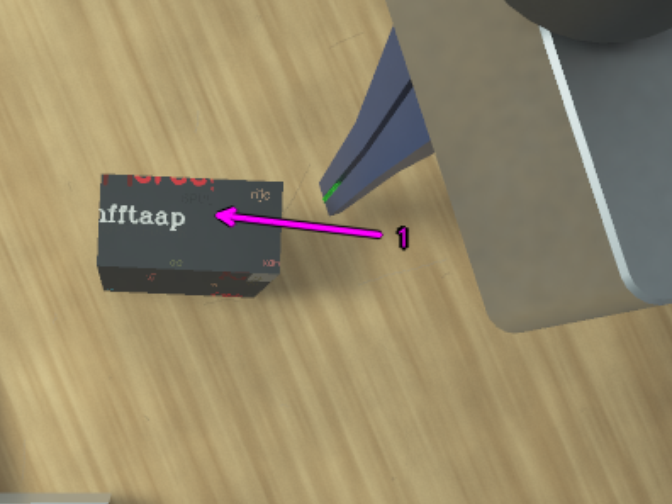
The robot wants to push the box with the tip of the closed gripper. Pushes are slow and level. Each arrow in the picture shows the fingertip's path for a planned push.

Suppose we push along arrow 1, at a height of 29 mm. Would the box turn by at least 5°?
Yes.

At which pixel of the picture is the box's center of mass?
[184, 241]

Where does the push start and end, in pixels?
From [379, 234] to [219, 215]
